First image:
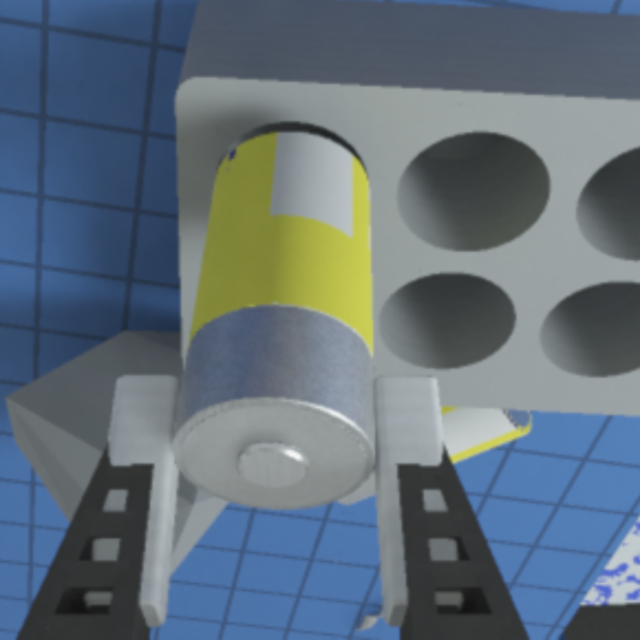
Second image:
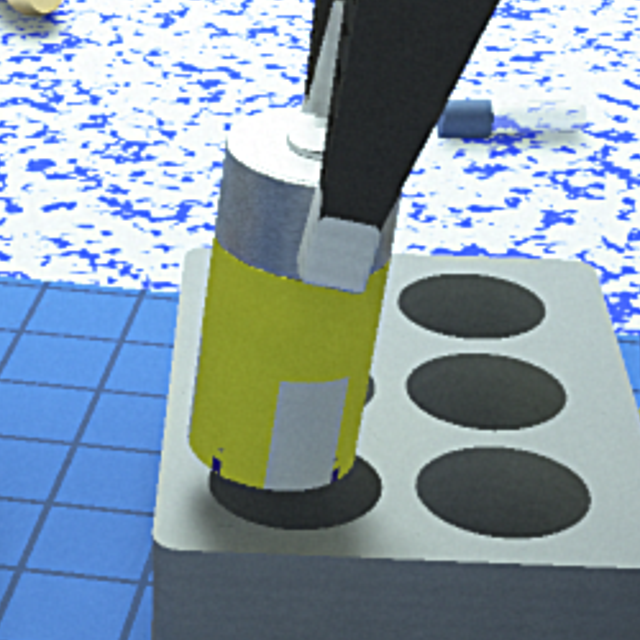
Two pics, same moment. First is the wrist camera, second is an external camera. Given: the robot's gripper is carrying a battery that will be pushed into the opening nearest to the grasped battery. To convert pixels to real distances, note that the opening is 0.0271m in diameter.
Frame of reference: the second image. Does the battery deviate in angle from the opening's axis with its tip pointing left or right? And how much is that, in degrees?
Left, 5.4°
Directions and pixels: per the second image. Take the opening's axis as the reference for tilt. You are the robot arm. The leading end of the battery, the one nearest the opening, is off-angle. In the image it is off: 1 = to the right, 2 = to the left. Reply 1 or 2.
2
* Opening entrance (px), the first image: [291, 185]
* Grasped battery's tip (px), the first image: [291, 189]
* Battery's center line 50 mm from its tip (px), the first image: [272, 460]
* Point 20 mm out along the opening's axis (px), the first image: [288, 261]
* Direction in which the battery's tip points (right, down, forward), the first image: [0.05, -0.64, 0.76]
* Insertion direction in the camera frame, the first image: [0.02, -0.57, 0.82]
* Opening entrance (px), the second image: [295, 482]
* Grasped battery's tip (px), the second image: [270, 445]
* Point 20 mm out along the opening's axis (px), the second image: [300, 369]
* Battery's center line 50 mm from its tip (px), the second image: [317, 147]
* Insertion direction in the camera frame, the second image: [-0.02, 0.87, 0.49]
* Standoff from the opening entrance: 6.5 mm
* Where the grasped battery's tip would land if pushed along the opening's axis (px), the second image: [269, 481]
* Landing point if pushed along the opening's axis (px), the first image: [292, 166]
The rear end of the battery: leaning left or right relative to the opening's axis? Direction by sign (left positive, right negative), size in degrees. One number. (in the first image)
1.3
